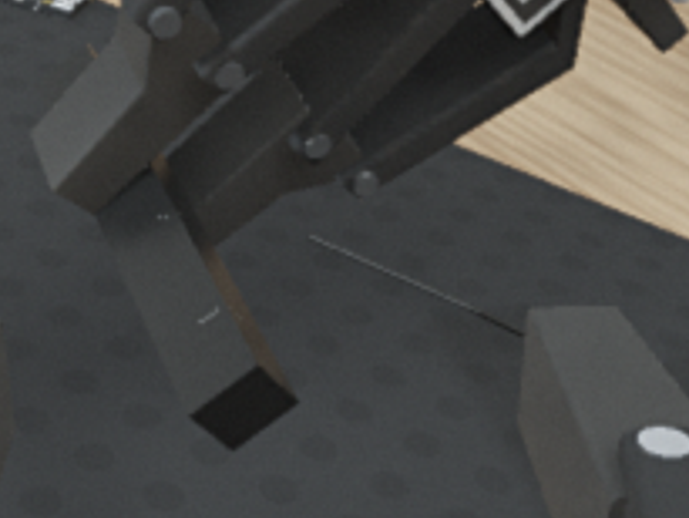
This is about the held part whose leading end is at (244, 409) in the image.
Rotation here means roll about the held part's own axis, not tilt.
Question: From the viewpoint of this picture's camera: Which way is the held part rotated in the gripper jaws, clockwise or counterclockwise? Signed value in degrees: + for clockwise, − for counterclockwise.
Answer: 9
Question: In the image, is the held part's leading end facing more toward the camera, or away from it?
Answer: toward
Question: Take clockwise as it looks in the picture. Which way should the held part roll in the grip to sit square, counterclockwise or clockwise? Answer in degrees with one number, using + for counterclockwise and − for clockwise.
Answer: 9
